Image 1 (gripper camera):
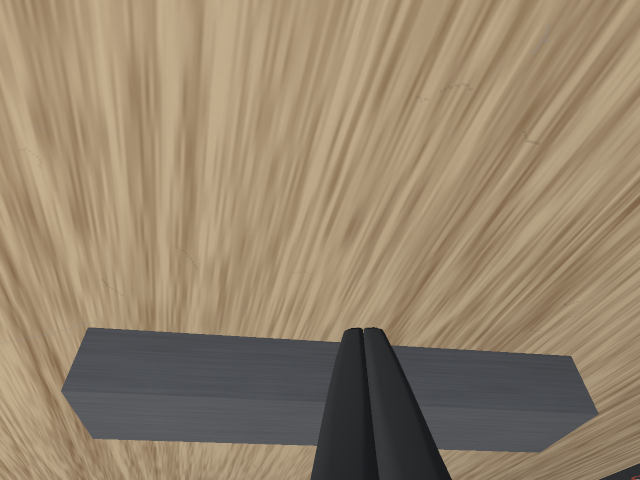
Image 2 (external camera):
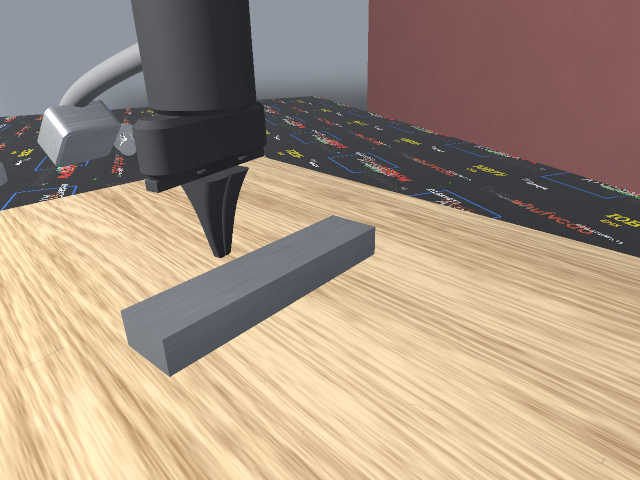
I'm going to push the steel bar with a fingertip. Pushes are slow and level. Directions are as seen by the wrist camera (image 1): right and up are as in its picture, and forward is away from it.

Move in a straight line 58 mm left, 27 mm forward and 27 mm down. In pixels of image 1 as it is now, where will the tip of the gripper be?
(178, 398)

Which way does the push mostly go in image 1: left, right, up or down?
left

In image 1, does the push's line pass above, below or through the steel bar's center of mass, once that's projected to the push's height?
Above it

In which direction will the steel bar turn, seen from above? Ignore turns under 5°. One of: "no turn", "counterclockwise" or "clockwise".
counterclockwise
